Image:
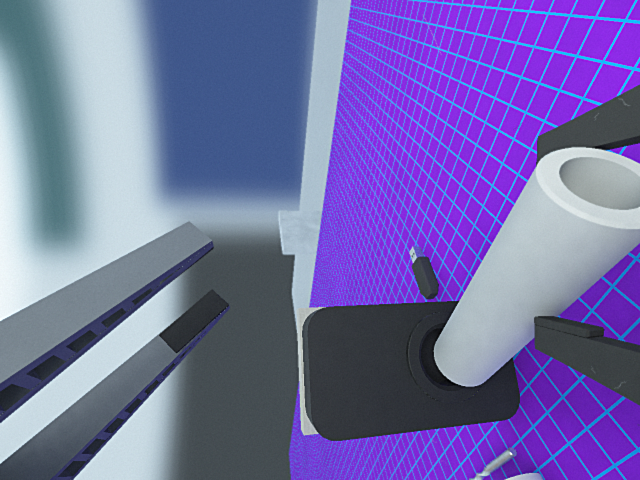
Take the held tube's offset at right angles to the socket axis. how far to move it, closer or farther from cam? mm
closer, 1 mm
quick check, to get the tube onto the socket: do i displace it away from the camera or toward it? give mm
toward the camera, 1 mm
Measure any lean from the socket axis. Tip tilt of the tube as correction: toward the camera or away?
As correction, the tip should be tilted 16° toward the camera.
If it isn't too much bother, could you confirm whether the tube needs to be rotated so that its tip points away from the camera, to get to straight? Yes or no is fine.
No
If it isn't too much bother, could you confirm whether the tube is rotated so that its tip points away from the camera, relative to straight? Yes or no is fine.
Yes
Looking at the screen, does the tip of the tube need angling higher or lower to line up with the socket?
Higher
